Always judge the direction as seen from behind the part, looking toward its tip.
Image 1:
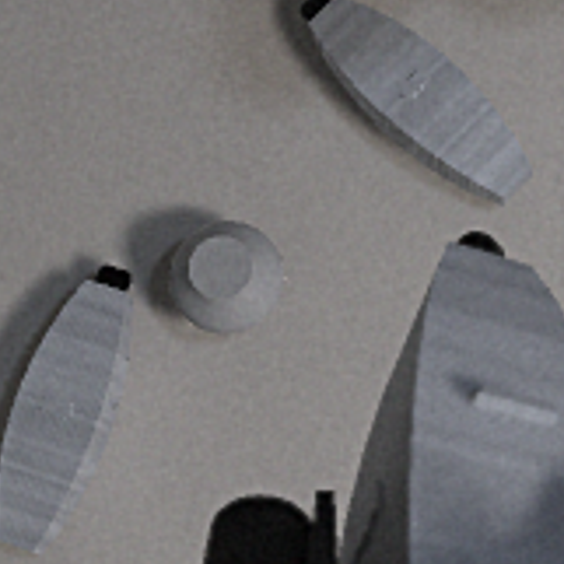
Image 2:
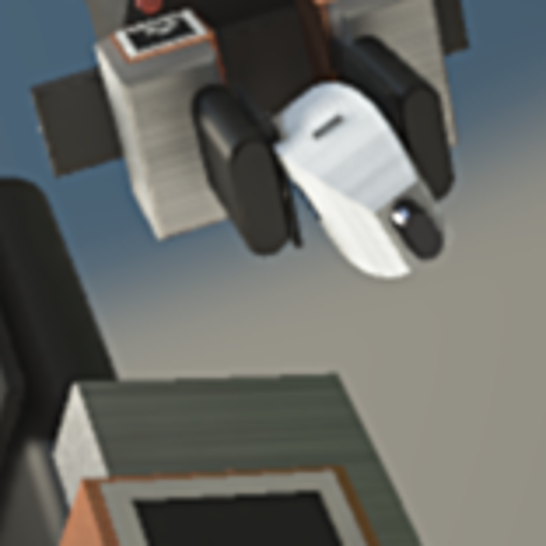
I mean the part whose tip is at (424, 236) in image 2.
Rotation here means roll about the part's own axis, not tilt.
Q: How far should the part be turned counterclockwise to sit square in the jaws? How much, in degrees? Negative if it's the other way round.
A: 19
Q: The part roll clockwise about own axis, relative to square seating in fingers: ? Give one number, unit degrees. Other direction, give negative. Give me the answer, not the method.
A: 19
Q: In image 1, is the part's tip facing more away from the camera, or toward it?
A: away
